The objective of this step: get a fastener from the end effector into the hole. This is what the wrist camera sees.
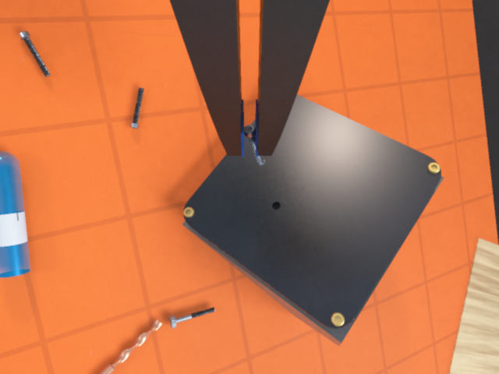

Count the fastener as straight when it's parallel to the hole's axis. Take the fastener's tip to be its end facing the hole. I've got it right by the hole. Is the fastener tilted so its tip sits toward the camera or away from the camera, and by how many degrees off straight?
Tip toward the camera, 7°

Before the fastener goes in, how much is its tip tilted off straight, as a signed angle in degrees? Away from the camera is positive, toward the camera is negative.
-7°

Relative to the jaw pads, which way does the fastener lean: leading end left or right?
right

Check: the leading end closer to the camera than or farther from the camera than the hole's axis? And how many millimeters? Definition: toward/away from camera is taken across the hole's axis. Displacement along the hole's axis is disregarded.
farther, 3 mm

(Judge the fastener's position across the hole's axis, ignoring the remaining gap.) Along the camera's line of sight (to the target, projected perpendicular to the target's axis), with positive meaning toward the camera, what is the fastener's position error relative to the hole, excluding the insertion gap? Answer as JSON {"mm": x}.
{"mm": -3}

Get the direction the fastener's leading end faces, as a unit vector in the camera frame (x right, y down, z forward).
[0.24, 0.52, 0.82]

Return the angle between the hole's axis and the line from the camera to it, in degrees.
23 deg

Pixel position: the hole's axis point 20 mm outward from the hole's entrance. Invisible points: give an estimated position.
(271, 189)

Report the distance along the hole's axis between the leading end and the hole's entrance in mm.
42 mm

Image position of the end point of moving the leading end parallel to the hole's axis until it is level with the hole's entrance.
(273, 200)

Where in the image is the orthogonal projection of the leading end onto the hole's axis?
(264, 168)

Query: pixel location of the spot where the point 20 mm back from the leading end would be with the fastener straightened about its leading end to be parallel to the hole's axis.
(253, 136)
